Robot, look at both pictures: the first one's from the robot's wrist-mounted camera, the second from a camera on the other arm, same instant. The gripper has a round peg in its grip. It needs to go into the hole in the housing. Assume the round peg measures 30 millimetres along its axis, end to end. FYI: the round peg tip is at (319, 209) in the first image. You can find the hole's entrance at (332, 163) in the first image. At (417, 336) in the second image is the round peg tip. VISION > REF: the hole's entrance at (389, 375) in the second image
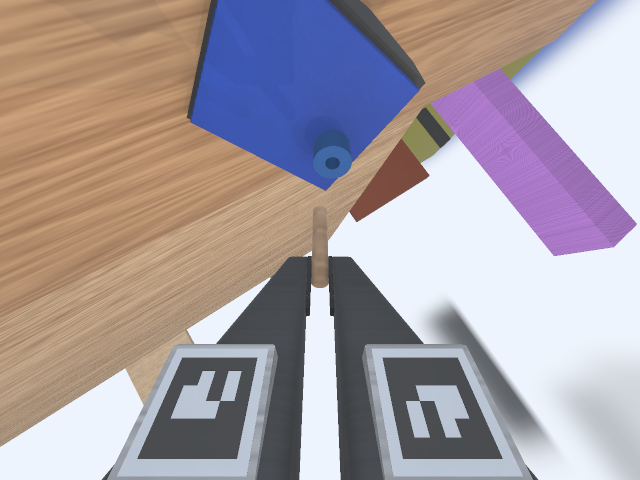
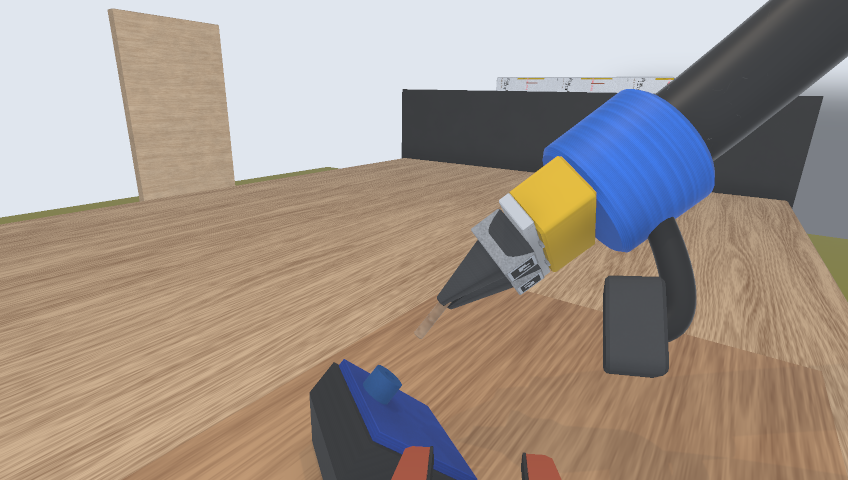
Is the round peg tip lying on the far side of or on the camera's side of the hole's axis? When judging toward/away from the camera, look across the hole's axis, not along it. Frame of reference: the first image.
Far side
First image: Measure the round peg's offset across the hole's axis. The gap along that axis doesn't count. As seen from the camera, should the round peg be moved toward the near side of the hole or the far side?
near
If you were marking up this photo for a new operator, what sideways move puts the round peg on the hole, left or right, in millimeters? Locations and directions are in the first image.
Right, 5.4 mm
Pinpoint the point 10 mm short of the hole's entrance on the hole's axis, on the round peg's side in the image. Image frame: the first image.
(333, 179)
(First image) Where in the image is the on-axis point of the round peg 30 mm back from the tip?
(319, 283)
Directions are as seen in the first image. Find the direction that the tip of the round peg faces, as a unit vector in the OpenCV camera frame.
[0.00, -0.82, 0.57]
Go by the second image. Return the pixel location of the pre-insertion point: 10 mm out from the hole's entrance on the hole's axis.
(401, 359)
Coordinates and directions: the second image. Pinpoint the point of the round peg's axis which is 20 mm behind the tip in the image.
(441, 306)
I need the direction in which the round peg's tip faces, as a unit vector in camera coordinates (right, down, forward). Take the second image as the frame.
[-0.62, 0.78, -0.03]
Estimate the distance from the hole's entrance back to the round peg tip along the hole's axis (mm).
23.4 mm
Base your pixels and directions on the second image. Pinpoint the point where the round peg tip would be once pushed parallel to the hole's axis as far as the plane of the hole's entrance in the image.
(389, 371)
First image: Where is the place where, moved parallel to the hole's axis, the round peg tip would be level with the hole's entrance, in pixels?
(319, 169)
